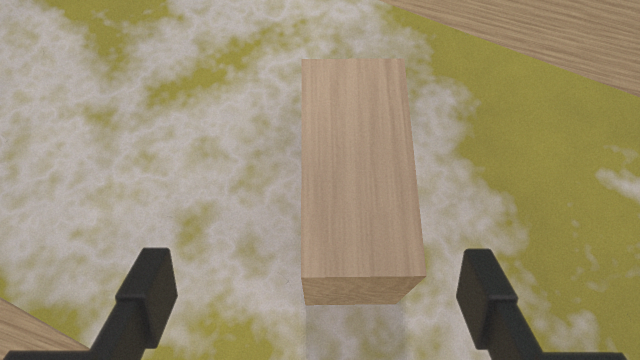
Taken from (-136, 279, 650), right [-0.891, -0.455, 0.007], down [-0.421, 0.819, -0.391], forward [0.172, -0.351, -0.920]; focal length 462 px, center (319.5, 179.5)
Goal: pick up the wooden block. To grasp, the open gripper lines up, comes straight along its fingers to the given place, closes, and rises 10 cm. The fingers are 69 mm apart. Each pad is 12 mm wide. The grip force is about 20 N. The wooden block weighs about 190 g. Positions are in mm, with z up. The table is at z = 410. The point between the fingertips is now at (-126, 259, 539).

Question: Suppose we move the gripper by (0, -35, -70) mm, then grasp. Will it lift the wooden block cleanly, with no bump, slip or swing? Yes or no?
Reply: Yes
